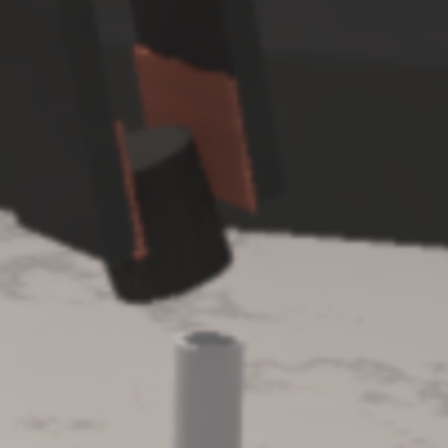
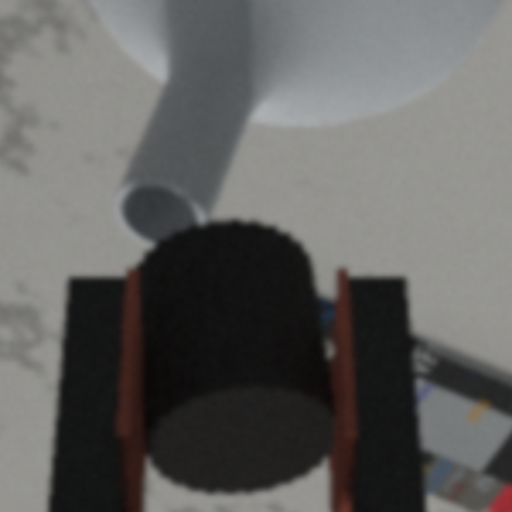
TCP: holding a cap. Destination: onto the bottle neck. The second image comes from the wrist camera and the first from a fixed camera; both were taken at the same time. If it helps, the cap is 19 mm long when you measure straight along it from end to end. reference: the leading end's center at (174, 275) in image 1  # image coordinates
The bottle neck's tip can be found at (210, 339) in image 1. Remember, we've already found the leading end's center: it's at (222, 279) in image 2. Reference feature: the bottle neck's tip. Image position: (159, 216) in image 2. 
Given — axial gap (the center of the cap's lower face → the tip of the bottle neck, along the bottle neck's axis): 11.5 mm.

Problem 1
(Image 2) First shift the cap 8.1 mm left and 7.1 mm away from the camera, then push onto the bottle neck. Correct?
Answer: Not yet. Tilt the cap's back end 21 degrees left, pivoting on its leading end. Then make that move, and push it straight on.

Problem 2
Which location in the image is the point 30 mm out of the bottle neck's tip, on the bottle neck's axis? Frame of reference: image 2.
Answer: (68, 434)

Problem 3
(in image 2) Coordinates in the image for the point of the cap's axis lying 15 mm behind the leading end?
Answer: (238, 407)

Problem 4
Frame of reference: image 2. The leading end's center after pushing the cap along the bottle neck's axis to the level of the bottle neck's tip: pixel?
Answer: (252, 199)

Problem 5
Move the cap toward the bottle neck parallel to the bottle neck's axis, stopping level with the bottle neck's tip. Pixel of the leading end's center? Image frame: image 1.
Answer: (171, 355)

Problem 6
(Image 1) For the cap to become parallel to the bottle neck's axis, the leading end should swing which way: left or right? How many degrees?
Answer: left, 20 degrees

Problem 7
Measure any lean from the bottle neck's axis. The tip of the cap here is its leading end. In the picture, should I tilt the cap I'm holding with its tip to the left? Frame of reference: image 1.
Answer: Yes

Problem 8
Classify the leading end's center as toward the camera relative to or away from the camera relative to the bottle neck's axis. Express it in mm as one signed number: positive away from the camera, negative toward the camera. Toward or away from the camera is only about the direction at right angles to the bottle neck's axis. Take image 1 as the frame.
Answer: -9.3

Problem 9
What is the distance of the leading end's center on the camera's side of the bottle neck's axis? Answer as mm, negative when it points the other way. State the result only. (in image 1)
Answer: 9.3

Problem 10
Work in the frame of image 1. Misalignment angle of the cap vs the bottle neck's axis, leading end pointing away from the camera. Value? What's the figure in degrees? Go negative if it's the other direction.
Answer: 7

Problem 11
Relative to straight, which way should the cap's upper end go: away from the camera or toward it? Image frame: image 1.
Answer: Its upper end should go away from the camera.
